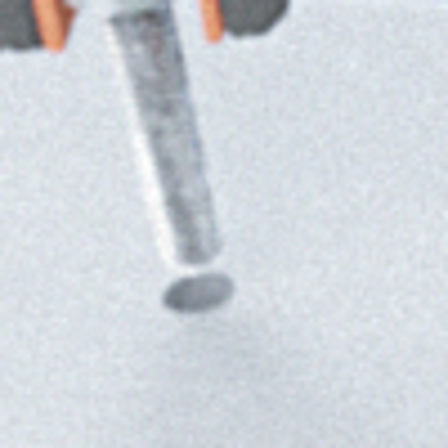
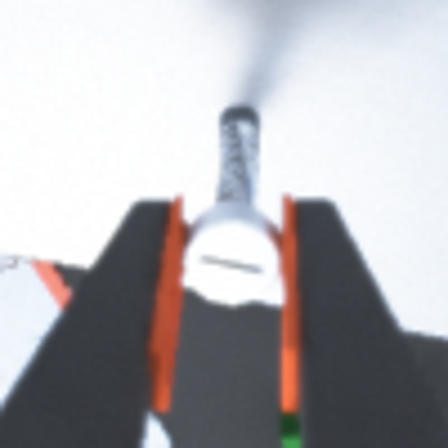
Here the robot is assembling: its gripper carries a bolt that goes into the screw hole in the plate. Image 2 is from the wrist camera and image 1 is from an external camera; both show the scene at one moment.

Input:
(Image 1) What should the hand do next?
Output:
It's lined up and straight, so slide it straight in.
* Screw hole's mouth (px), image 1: (199, 292)
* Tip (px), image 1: (190, 257)
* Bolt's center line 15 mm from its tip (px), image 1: (159, 109)
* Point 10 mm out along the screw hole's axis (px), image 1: (178, 198)
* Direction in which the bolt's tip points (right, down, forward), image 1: [0.05, 0.82, 0.57]
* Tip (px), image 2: (238, 139)
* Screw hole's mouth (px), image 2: (239, 125)
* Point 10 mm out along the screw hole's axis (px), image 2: (237, 158)
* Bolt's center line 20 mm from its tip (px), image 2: (234, 211)
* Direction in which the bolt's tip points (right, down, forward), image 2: [0.00, -0.51, 0.86]
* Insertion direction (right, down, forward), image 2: [0.00, -0.52, 0.85]
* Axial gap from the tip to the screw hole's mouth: 4.0 mm
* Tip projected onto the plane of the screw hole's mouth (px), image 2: (239, 126)
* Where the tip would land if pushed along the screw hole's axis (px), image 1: (198, 294)
